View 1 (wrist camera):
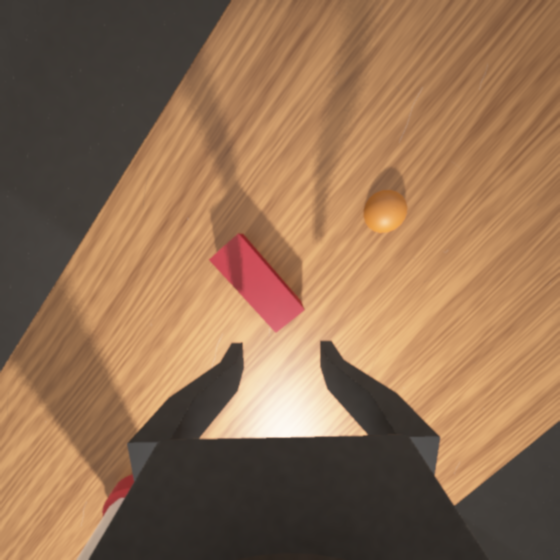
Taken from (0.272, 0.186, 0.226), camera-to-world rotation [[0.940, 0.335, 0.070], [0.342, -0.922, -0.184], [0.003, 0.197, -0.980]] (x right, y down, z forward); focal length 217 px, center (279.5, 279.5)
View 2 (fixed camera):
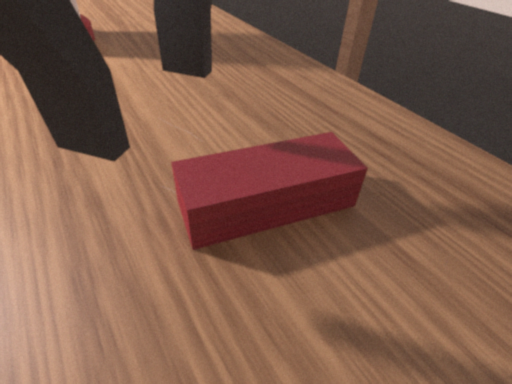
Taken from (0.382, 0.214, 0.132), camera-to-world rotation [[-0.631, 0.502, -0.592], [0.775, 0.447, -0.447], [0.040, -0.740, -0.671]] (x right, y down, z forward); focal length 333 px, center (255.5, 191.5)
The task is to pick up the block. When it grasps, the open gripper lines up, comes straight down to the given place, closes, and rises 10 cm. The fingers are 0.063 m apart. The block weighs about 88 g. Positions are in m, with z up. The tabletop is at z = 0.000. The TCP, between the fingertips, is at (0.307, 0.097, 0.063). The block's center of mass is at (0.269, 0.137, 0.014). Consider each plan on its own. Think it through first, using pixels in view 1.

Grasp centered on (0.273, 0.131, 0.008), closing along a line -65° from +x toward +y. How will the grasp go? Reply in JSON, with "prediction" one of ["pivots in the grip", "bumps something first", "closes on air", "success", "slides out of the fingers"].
Open fingertips: (258, 257) and (264, 316)
Their height above the table: 0.008 m
Way in: a finger hits the block at (275, 331).
Answer: {"prediction": "bumps something first"}

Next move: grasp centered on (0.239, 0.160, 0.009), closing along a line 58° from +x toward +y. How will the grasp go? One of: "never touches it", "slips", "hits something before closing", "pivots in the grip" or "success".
Open fingertips: (215, 269) and (263, 230)
Their height above the table: 0.009 m
Way in: clear.
The fingers overlap it by 0.019 m from their tips.
Width at the pads: 0.036 m
Once gripped, the pads press on it head-on.
Weight: about 88 g
Center of mass: (259, 282), 0.040 m horizontally from the middle of where it's gripped
The pads can hold that.
Answer: success

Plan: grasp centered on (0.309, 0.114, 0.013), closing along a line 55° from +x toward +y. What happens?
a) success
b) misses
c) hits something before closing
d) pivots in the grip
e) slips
Open fingertips: (264, 331) and (314, 298)
Their height above the table: 0.013 m
Way in: clear.
The fingers overlap it by 0.015 m from their tips.
Width at the pads: 0.037 m
Once gripped, the pads press on it head-on.
Weight: about 88 g
Center of mass: (259, 282), 0.043 m horizontally from the middle of where it's gripped
The pads can hold that.
Answer: a

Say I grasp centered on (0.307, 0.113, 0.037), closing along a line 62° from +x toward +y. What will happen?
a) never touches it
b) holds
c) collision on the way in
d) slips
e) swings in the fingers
Open fingertips: (262, 345) and (313, 302)
Their height above the table: 0.037 m
Way in: clear.
Between the pads: nothing. They close 0.009 m short of it.
Answer: a

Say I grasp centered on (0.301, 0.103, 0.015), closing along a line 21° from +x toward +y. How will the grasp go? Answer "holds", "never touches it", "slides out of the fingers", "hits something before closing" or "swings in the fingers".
Open fingertips: (247, 323) and (308, 322)
Their height above the table: 0.015 m
Way in: clear.
The fingers overlap it by 0.013 m from their tips.
They meet a corner or a slope.
That's too steep for friction to hold.
Answer: slides out of the fingers

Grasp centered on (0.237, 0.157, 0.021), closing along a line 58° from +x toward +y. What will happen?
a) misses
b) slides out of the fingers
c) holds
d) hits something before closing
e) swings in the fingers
Open fingertips: (208, 272) and (260, 231)
Their height above the table: 0.021 m
Way in: clear.
The fingers overlap it by 0.007 m from their tips.
Width at the pads: 0.036 m
Once gripped, the pads press on it head-on.
Weight: about 88 g
Center of mass: (259, 282), 0.039 m horizontally from the middle of where it's gripped
The pads can hold that.
Answer: c
